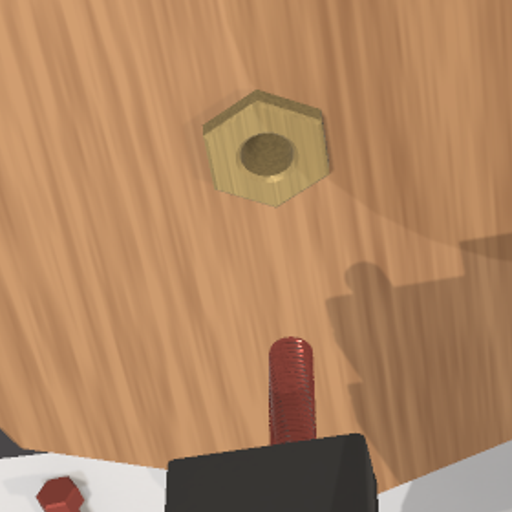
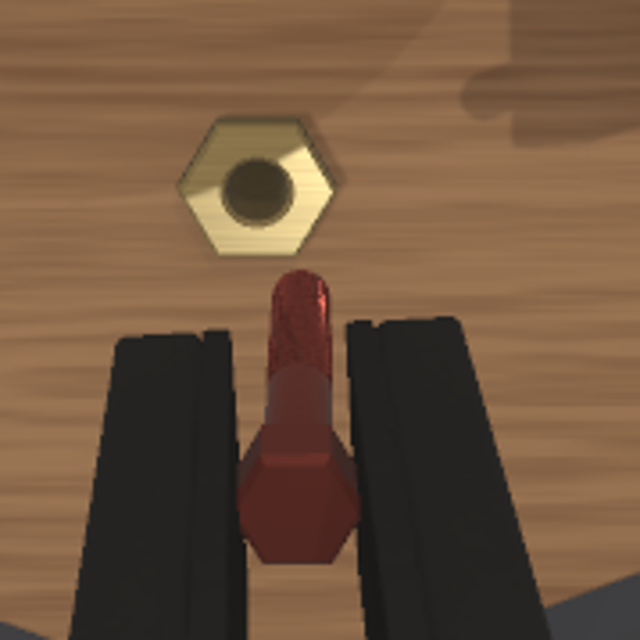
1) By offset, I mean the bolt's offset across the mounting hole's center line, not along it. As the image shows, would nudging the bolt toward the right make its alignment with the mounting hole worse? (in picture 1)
Yes
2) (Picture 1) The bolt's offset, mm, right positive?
1.2 mm
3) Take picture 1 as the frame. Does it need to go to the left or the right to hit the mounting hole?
left
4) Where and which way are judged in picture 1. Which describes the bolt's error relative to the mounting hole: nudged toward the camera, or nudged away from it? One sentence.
It's nudged away from the camera.
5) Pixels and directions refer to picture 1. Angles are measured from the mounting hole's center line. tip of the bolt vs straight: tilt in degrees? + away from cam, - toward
+2.9°
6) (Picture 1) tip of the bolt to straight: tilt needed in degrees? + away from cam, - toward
-2.9°
